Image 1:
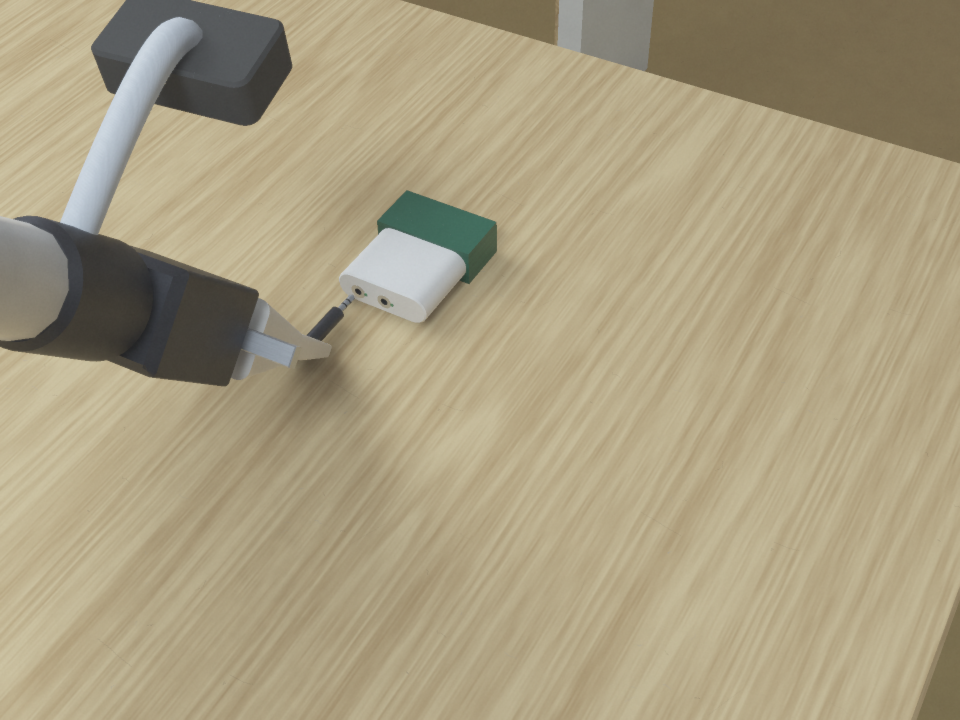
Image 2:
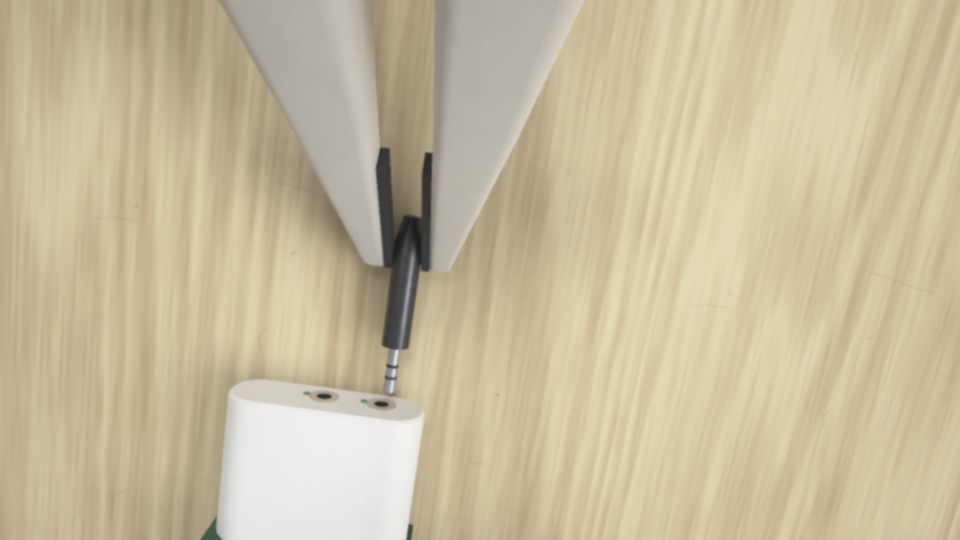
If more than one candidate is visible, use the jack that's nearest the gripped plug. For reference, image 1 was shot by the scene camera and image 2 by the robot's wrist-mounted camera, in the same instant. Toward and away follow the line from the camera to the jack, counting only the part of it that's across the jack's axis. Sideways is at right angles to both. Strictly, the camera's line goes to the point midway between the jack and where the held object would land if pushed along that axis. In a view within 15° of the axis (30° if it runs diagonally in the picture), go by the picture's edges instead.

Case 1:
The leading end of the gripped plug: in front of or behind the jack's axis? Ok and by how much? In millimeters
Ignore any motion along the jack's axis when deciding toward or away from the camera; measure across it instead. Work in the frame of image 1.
Behind, 2 mm
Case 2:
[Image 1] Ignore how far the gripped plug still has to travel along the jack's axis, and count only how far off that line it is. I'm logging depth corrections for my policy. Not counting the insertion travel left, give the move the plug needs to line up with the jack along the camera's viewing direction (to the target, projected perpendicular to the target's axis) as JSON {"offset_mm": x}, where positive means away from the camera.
{"offset_mm": -2}
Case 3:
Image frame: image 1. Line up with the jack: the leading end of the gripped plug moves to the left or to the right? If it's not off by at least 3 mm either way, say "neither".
neither
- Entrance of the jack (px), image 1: x=358, y=291
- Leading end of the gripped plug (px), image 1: x=352, y=296
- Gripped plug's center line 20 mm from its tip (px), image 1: x=331, y=319
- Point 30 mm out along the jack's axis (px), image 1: x=326, y=326
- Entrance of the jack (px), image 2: x=381, y=404
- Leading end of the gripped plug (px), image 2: x=388, y=392
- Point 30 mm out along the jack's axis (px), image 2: x=395, y=302
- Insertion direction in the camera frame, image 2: [-0.15, 0.97, 0.17]
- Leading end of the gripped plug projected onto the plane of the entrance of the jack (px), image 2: x=387, y=403
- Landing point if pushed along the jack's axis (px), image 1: x=356, y=292
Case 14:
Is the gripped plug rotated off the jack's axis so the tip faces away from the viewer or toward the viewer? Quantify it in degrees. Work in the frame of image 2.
0 deg
